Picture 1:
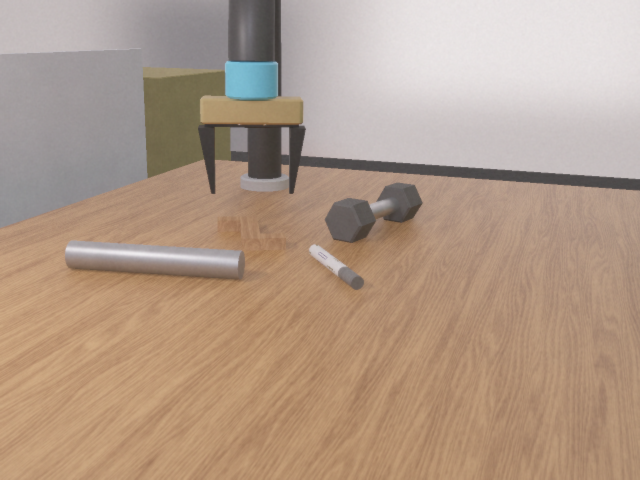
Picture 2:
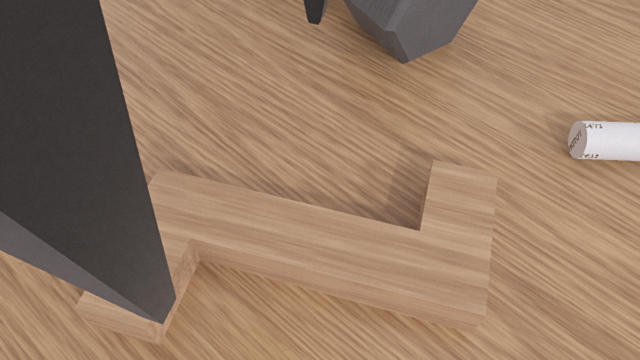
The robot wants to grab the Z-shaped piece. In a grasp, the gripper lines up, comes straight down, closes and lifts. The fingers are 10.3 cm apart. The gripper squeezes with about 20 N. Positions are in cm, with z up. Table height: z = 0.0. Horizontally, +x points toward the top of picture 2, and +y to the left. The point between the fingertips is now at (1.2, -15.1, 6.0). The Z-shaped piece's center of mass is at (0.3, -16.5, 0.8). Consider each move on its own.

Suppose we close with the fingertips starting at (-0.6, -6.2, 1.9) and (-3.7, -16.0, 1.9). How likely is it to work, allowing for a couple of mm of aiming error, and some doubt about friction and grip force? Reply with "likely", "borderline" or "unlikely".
unlikely

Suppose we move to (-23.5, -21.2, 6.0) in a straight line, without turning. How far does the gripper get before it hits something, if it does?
All the way

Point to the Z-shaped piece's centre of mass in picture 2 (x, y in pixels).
(306, 245)

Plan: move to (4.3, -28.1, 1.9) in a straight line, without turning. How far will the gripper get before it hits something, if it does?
All the way

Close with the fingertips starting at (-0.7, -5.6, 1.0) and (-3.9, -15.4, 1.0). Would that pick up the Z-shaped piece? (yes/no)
yes

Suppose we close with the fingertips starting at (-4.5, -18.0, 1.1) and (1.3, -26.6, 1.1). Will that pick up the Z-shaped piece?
No

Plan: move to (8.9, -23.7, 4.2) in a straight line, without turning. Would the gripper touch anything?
Yes.

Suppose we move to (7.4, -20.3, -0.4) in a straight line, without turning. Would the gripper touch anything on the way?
Yes

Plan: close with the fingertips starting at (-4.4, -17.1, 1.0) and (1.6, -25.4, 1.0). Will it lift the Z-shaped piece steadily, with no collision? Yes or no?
No

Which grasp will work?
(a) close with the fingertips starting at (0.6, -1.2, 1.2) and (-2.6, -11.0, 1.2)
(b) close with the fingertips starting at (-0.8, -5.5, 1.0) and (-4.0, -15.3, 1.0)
(b)
